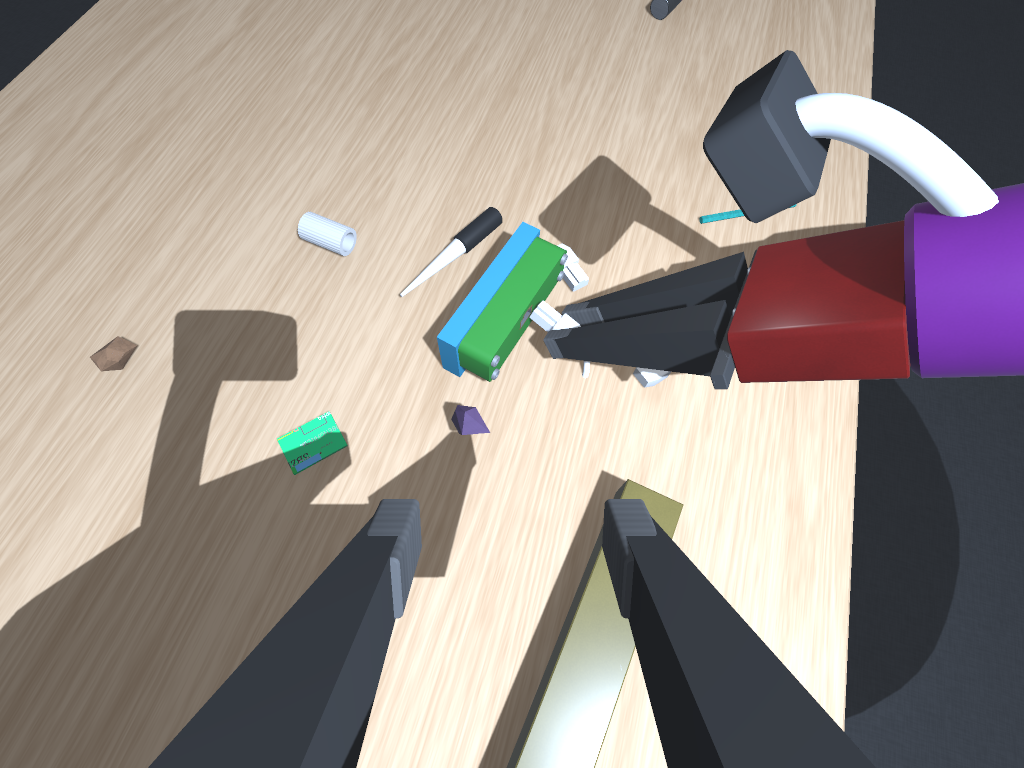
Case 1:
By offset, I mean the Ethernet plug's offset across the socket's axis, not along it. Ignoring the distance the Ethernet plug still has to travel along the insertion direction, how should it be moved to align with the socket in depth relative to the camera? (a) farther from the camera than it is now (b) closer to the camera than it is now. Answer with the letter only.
b
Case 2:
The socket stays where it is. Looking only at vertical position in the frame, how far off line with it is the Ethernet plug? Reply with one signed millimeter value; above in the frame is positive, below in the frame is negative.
+7.2 mm
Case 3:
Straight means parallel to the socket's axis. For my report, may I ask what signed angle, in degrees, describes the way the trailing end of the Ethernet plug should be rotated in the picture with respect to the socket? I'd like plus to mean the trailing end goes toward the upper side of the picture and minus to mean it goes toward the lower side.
+12°
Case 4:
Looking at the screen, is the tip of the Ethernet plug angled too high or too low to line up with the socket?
Too high
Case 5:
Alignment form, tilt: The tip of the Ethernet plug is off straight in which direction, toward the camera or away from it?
The tip is off straight by 8° toward the camera.
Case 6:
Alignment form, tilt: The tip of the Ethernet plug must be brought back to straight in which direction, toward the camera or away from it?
The tip must be brought back 8° away from the camera.
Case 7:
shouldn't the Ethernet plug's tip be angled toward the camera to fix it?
no
